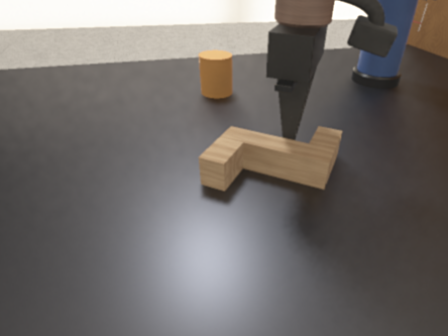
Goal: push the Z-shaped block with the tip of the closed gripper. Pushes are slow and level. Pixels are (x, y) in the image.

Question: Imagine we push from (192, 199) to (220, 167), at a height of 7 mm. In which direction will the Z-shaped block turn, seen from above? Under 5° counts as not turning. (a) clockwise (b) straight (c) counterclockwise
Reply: a
